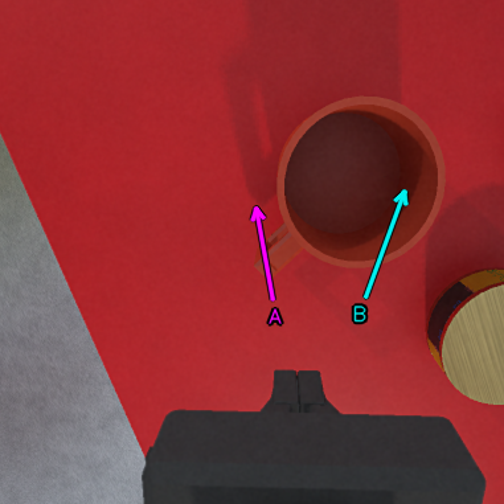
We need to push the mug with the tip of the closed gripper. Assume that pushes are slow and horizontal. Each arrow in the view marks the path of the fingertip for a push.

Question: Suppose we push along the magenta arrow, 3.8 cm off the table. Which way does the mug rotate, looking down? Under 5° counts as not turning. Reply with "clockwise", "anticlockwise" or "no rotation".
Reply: clockwise
